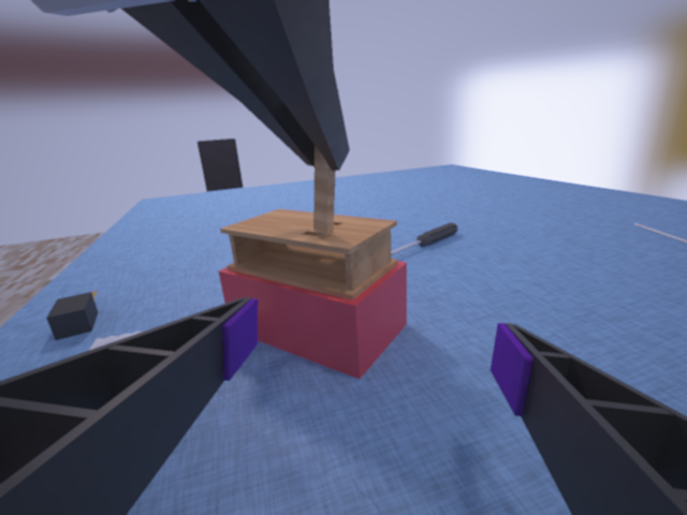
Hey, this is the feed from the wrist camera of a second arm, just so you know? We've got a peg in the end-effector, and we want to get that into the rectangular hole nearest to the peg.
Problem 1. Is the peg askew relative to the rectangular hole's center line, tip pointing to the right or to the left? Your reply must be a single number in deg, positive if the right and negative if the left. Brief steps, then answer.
Tip at [323, 231]
30 mm back along its center line: [325, 169]
If it were straight, that would be at [317, 168]
The difference has a component of 6.9 px to the right
At about 2.2 px/mm, that's 6.9 / 2.2 = 3.1 mm
Its upper end leans asin(3.1 / 30) = 6° that way, so its tip points to the left
=> -6

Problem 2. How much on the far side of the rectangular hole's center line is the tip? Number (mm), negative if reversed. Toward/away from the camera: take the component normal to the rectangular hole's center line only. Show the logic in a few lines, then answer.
Tip at [323, 231], rectangular hole at [311, 233]
Gap along the axis ≈ 1.4 mm
Pushed straight in, it lands at [323, 234]
Its miss has a component of 1.8 px nearer to the camera
Scale that way ≈ 0.6 px/mm
Offset = 1.8 / 0.6 = 3.0 mm
=> -3.0

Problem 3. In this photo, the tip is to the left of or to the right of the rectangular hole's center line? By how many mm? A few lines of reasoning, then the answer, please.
Tip at [323, 231], rectangular hole at [311, 233]
Gap along the axis ≈ 1.4 mm
Pushed straight in, it lands at [323, 234]
Its miss has a component of 11.9 px to the right
Scale that way ≈ 2.04 px/mm
Offset = 11.9 / 2.04 = 5.8 mm
=> 5.8 mm right

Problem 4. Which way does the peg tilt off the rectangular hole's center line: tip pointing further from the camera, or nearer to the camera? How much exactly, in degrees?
4° further

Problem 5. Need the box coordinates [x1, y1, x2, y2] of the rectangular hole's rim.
[300, 231, 322, 236]

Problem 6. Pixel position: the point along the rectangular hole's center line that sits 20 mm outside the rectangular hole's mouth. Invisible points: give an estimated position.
[307, 193]

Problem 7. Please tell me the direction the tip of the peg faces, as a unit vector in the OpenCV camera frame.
[-0.05, 0.92, 0.40]

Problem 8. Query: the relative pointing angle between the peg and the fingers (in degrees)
46

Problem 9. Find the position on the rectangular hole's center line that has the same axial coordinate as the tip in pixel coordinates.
[311, 230]

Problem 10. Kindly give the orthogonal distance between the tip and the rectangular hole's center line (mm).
6.5

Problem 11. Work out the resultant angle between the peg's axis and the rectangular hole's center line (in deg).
7
